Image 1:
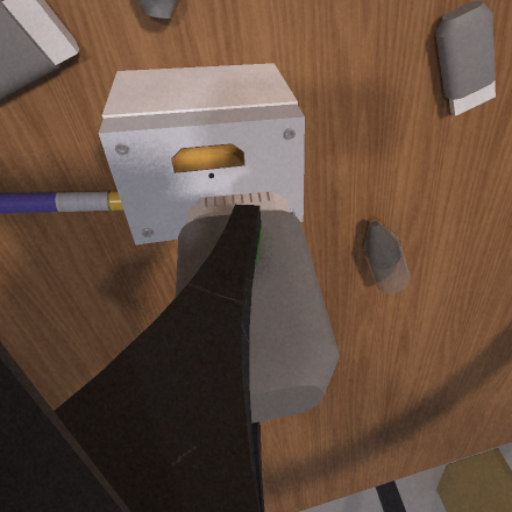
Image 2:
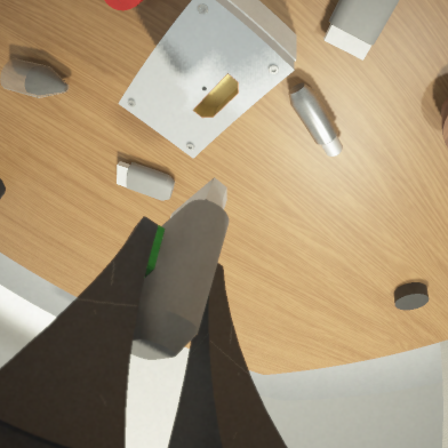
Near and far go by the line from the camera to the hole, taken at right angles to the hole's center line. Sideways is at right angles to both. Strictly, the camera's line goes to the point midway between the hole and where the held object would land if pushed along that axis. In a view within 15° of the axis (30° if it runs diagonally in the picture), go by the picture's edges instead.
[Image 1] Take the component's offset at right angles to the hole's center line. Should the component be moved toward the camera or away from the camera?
away from the camera
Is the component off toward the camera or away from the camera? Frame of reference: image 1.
toward the camera
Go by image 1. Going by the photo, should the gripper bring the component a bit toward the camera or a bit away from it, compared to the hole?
A bit away from the camera, 11.9 mm.
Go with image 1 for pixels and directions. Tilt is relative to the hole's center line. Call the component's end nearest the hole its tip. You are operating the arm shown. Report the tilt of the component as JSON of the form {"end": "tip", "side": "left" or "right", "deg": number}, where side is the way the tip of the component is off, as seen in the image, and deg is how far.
{"end": "tip", "side": "right", "deg": 3}
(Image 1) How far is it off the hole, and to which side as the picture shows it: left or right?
5.9 mm to the right
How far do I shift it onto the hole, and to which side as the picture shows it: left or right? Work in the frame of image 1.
5.9 mm to the left
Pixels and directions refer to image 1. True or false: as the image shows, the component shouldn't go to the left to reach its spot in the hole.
False
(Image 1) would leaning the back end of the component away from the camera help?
no
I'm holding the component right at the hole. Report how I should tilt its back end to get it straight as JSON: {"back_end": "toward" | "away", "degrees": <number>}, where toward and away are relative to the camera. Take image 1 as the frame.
{"back_end": "toward", "degrees": 3}
